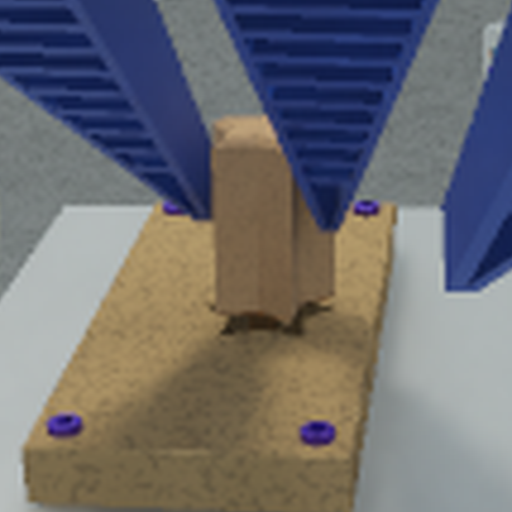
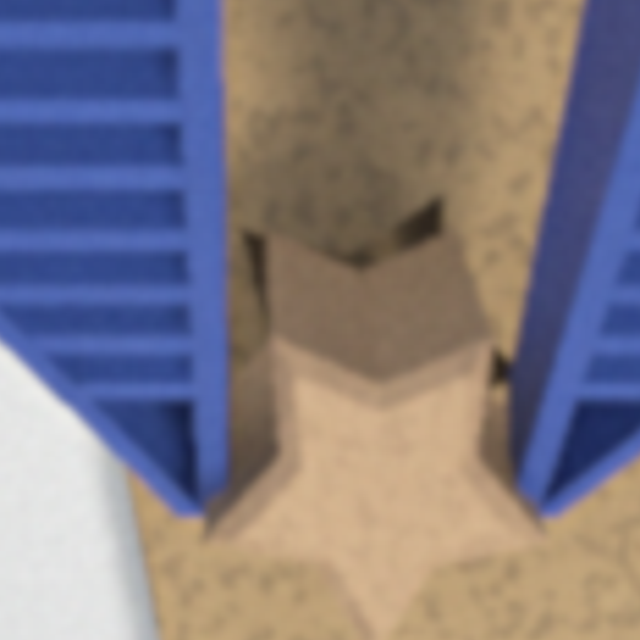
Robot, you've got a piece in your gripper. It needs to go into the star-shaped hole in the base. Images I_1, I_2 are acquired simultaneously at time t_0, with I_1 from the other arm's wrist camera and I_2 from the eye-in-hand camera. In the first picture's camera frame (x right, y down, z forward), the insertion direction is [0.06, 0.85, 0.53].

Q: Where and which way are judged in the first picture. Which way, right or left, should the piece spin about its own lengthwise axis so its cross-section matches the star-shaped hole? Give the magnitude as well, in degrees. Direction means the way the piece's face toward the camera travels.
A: Right, 10 degrees
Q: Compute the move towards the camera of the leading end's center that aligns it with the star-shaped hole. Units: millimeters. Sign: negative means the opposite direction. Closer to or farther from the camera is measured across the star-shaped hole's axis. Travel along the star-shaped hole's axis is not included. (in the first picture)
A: -0.3
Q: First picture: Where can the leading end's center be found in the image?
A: x=269, y=303
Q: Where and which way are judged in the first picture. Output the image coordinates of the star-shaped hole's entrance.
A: x=267, y=314
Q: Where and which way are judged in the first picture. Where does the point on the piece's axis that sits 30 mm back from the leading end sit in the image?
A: x=267, y=127
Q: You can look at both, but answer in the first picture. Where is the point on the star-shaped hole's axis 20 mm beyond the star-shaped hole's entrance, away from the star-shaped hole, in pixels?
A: x=265, y=199
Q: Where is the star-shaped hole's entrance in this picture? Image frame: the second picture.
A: x=361, y=351
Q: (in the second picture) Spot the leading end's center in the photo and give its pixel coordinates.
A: x=357, y=356
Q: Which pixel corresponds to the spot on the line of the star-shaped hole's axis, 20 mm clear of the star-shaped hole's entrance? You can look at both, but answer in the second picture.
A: x=378, y=438
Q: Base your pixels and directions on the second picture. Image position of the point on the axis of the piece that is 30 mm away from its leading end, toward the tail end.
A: x=378, y=491
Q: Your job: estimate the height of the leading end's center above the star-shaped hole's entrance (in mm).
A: 2.0 mm
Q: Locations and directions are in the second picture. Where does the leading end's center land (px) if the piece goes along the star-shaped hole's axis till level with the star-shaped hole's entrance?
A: x=356, y=348
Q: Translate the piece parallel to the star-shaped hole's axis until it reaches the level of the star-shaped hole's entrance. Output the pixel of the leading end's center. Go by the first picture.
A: x=269, y=314
